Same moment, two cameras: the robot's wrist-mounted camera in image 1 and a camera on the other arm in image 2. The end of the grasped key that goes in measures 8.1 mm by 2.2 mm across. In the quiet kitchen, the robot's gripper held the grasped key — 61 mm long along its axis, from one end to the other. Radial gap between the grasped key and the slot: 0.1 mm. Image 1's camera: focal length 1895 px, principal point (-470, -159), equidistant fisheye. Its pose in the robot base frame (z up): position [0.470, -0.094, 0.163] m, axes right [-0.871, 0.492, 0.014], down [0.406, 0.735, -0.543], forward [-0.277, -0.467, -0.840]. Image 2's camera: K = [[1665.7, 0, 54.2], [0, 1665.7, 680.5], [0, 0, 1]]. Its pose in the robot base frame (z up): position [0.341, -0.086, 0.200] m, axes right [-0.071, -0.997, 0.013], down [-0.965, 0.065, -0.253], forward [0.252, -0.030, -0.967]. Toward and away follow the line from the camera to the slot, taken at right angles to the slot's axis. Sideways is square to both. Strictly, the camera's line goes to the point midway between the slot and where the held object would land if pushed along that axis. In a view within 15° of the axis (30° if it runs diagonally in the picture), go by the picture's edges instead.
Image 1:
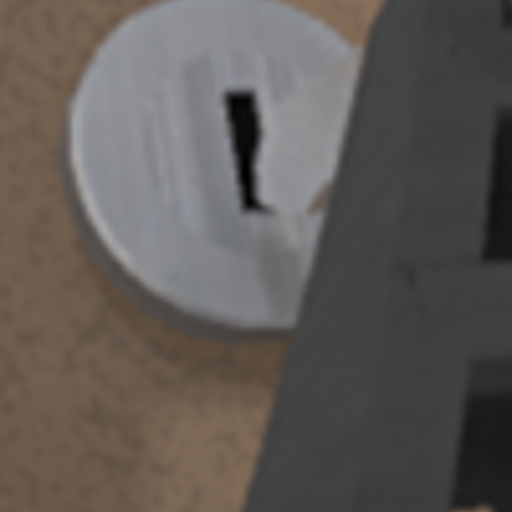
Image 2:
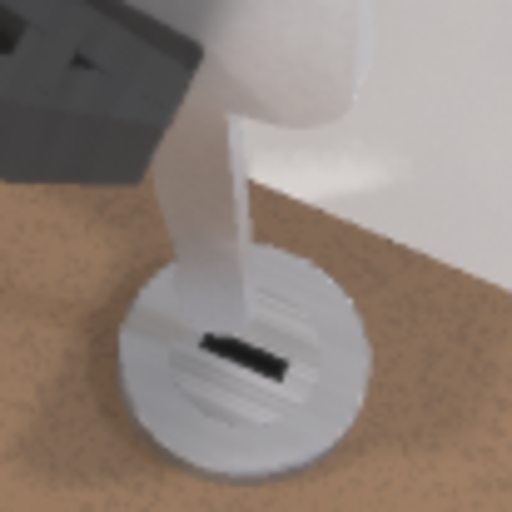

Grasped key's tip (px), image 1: (274, 184)
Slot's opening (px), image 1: (248, 150)
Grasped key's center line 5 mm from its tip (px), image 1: (306, 165)
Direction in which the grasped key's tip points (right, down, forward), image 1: [-0.01, 0.38, 0.93]
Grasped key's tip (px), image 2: (212, 322)
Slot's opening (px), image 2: (244, 354)
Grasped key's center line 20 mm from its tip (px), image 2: (195, 189)
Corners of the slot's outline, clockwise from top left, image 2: (208, 325), (291, 362), (280, 384), (198, 347)
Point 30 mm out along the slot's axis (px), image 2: (294, 176)
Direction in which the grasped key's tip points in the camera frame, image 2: [0.16, 0.33, 0.93]
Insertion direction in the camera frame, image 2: [-0.01, 0.25, 0.97]
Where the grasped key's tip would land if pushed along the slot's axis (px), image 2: (209, 338)
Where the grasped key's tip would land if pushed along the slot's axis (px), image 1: (256, 204)
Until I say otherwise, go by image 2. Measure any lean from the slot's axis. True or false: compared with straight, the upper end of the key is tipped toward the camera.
False
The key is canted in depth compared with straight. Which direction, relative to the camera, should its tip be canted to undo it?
Away from the camera
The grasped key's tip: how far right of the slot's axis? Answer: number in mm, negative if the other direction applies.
-3.5
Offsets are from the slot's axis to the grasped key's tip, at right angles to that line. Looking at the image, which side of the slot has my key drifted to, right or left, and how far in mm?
Left, 3.5 mm
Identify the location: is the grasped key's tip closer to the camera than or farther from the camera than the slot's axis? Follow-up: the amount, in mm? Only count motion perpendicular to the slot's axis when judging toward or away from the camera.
0.8 mm farther
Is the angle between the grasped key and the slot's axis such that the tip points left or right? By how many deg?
11° right
